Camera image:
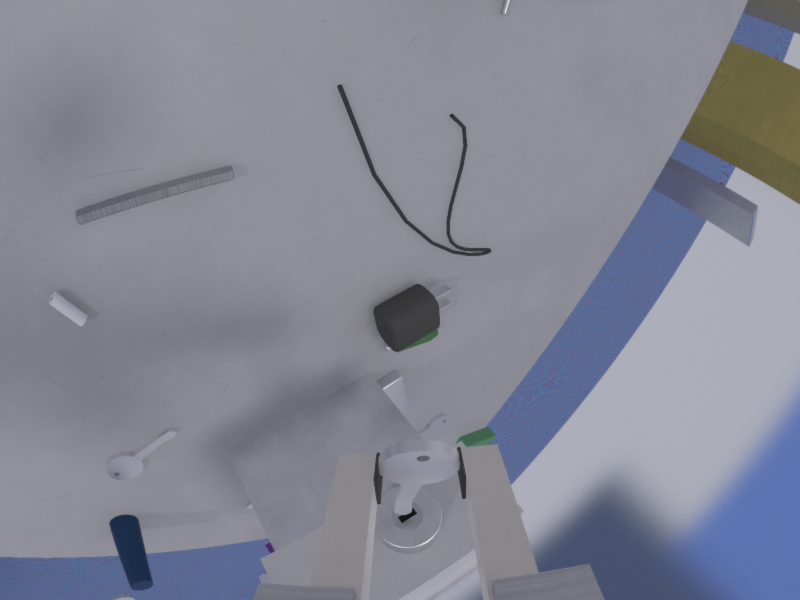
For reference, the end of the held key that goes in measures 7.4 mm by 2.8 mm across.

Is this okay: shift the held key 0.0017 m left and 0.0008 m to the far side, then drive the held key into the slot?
No. That move goes the wrong way. Tilt the held key's rear end 10 degrees left, pivoting on its leading end. Twist it 32 degrees counterclockwise, as seen from its rear end. Shift the held key 0.0017 m right and 0.0008 m to the far side. Then push it straight in.
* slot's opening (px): [407, 515]
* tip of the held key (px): [402, 511]
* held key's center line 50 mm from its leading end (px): [421, 457]
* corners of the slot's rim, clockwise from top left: [397, 517], [413, 507], [417, 513], [401, 523]
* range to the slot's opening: 18.9 cm
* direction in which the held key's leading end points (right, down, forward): [-0.12, 0.72, 0.69]
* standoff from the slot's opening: 0.0084 m
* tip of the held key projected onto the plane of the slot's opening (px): [403, 517]
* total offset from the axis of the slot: 0.0019 m
